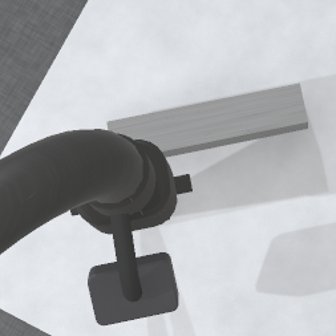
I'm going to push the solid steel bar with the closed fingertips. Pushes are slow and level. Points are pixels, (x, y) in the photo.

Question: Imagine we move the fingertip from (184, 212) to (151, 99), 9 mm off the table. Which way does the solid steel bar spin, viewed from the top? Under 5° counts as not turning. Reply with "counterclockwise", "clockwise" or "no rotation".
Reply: clockwise
